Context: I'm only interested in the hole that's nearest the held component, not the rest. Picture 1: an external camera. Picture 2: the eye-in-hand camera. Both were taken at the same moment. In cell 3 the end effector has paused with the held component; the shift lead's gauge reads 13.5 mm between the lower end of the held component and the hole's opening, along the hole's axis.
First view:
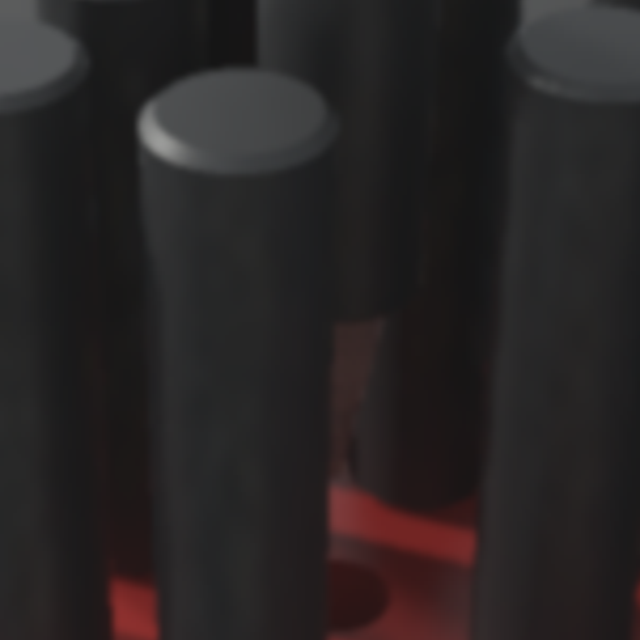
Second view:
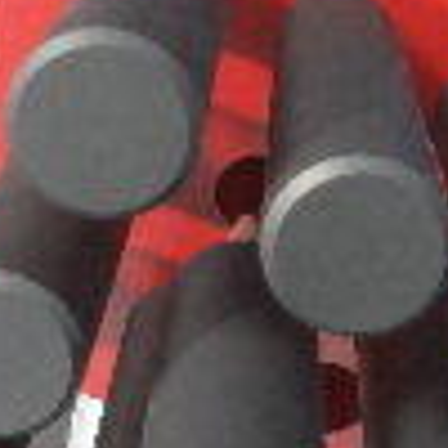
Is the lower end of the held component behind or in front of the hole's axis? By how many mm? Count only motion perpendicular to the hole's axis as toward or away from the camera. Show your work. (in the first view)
The first view: tip at (331, 472), hole at (336, 595)
The second view: tip at (247, 222), hole at (255, 194)
Let g be the gap along the axis, d the offset away from the first view's camera, and s the offset to the right in the first view
s ≈ -0.7 mm
In the first view it looks 11.1 mm out along the axis: 0.75 g + 0.66 d = 11.1
In the second view it looks 3.2 mm out along the axis: 0.35 g - 0.94 d = 3.2
Solving: g = 13.4 mm, d = 1.6 mm
Answer: 1.6 mm behind
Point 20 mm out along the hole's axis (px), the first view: (340, 426)
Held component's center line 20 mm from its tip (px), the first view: (338, 293)
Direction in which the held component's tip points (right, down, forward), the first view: [0.02, 0.83, 0.56]
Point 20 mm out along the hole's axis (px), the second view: (250, 258)
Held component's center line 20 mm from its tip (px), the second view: (242, 299)
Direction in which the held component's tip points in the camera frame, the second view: [0.04, -0.34, 0.94]
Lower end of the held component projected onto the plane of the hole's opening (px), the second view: (250, 182)
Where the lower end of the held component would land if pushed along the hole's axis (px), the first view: (329, 584)

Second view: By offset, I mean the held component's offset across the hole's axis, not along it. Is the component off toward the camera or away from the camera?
toward the camera
